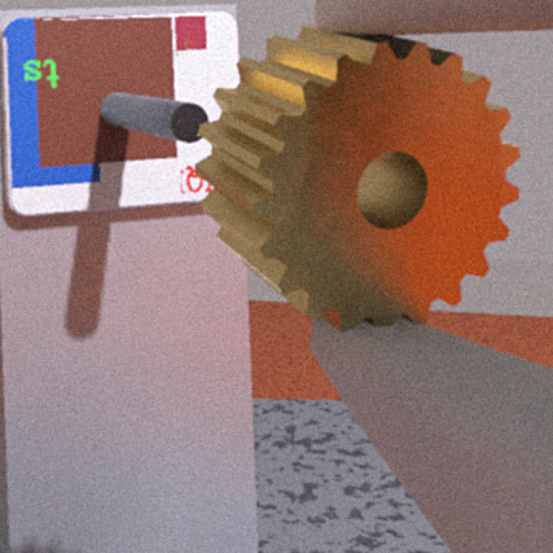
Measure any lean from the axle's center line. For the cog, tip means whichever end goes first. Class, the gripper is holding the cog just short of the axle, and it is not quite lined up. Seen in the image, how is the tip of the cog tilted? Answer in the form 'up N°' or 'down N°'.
up 7.8°
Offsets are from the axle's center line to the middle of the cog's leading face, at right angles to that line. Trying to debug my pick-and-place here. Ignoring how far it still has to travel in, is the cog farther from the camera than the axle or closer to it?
Closer
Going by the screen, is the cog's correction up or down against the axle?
The correction is up on the screen.
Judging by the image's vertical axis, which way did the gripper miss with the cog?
Down
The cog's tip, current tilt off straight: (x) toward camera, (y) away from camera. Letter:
x
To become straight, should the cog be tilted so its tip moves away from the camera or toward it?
It should be tilted so its tip moves away from the camera.
